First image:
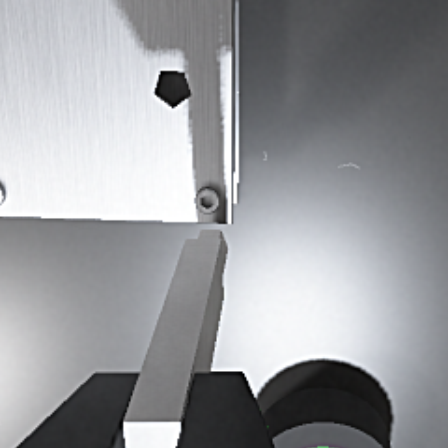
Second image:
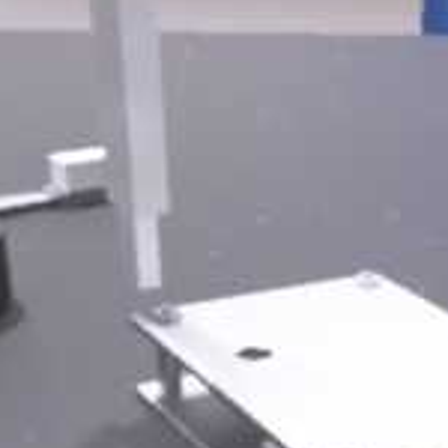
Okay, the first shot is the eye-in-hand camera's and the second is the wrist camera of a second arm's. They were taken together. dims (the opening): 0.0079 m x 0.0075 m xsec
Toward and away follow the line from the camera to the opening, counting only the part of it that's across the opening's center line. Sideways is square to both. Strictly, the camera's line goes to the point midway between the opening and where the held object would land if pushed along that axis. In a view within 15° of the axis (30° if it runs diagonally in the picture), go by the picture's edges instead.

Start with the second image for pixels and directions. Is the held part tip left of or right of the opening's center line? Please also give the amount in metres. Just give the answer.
Left, 0.020 m

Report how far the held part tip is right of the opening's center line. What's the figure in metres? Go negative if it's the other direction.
-0.020

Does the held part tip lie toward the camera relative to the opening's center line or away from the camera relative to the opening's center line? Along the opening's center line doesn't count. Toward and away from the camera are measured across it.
Away

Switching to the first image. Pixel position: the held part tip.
[211, 242]

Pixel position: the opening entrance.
[172, 88]

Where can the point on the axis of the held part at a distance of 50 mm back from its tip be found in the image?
[185, 344]

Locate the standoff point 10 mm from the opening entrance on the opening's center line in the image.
[165, 97]

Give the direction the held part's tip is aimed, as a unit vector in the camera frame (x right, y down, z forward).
[0.01, -0.43, 0.90]

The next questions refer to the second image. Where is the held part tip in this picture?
[143, 283]

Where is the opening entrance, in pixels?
[254, 354]

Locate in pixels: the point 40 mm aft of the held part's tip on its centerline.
[127, 72]

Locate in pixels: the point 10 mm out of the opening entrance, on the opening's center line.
[253, 302]

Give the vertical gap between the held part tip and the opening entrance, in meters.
0.005 m

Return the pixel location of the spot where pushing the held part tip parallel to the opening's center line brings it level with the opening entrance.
[145, 306]

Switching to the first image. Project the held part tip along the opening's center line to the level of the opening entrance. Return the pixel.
[213, 235]

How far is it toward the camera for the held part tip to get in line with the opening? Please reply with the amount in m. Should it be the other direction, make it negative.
+0.026

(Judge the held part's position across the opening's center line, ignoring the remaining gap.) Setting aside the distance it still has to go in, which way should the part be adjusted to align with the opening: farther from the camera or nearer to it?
Nearer
